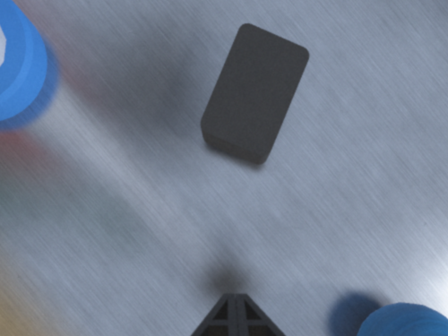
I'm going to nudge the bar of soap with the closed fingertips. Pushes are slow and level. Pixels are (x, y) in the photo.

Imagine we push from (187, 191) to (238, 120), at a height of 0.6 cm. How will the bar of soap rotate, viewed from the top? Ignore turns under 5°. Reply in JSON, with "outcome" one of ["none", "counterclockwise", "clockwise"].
{"outcome": "none"}
